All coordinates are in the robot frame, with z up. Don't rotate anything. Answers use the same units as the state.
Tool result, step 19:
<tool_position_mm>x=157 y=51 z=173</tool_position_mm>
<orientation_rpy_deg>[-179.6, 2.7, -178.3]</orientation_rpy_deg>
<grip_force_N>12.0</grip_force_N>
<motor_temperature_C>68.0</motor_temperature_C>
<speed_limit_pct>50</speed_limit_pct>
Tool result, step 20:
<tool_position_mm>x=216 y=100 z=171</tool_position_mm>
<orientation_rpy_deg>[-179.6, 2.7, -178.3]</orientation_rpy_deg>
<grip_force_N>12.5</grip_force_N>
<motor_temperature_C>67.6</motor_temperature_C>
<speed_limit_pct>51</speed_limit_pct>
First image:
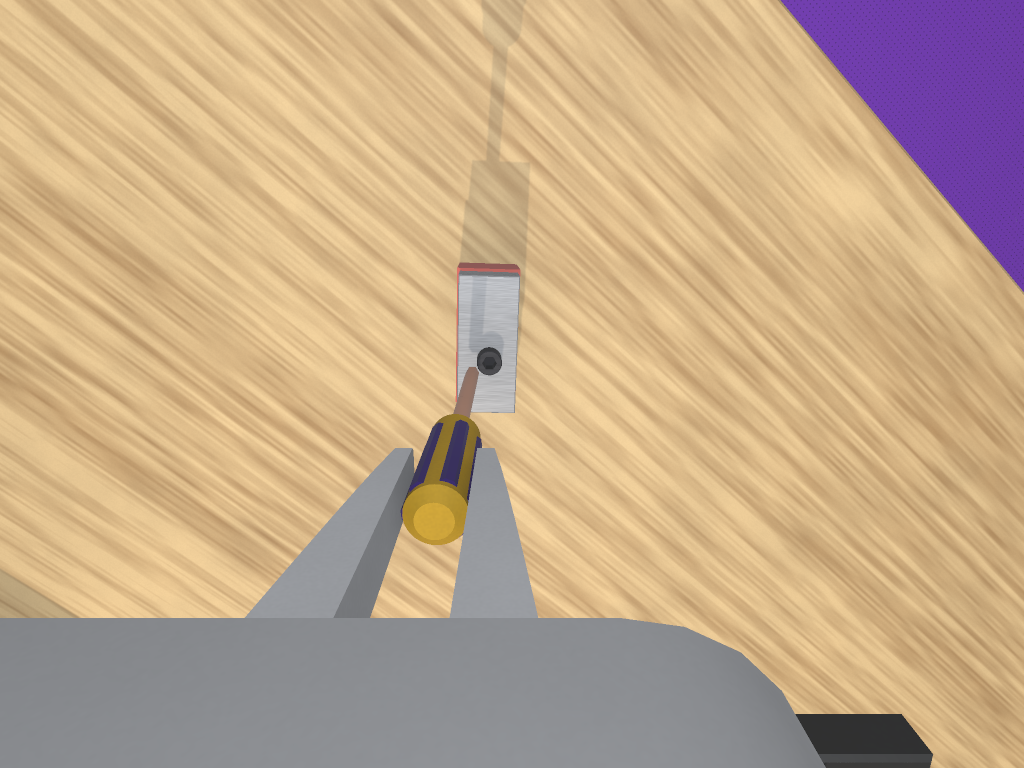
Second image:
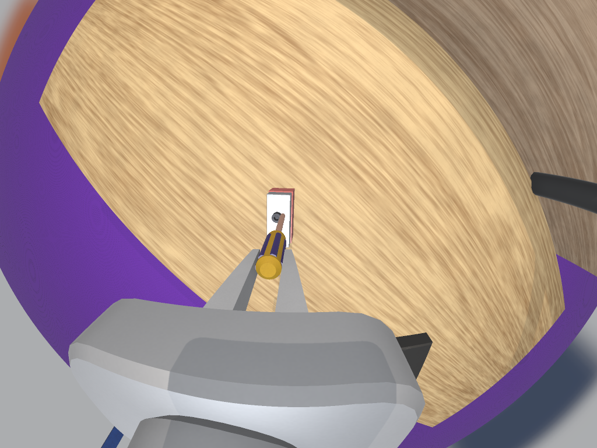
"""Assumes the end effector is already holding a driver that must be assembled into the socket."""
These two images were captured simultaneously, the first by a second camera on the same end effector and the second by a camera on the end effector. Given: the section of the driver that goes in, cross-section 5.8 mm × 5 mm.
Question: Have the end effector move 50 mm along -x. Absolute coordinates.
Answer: x=166 y=100 z=171
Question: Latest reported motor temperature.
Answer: 67.6 C
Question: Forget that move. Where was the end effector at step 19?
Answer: x=157 y=51 z=173
